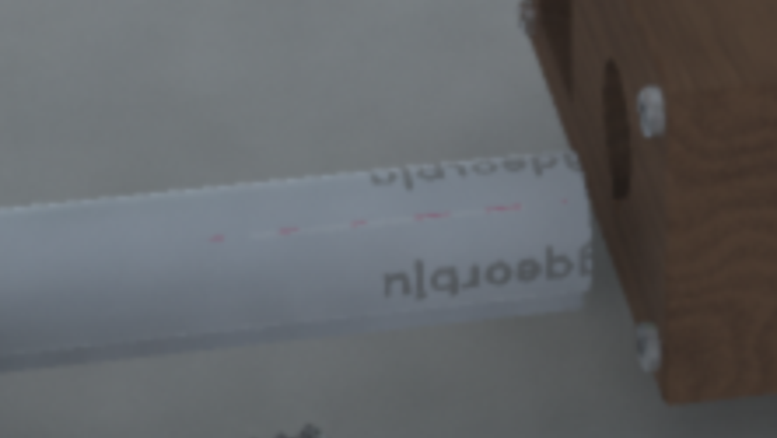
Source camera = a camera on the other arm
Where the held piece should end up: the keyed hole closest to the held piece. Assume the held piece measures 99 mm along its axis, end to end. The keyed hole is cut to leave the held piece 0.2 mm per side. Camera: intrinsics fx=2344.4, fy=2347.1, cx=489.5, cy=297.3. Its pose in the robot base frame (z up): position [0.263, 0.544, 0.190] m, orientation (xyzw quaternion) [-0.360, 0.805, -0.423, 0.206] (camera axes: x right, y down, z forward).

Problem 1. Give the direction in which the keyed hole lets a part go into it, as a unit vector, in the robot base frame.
[-0.53, -0.85, 0.00]
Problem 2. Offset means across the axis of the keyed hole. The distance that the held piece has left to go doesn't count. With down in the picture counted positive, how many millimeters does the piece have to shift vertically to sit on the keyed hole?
-11.3 mm
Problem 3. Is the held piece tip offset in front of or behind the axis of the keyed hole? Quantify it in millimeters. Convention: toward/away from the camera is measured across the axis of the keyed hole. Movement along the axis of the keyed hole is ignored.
Unclear from this view: somewhere between 4.0 mm in front and 7.0 mm behind. I'd look again from closer, or from another side.
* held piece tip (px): [578, 221]
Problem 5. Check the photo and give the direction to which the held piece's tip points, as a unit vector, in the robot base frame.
[-0.53, -0.85, 0.00]
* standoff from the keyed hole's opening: 6.6 mm
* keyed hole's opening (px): [616, 129]
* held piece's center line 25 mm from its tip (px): [386, 241]
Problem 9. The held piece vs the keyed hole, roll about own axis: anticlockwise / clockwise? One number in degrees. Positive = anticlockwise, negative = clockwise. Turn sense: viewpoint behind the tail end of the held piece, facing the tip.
0
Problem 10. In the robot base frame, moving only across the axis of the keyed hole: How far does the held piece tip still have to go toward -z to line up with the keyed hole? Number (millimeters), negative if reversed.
-8.5
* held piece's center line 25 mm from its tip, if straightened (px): [386, 241]
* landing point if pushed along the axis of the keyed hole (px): [628, 215]
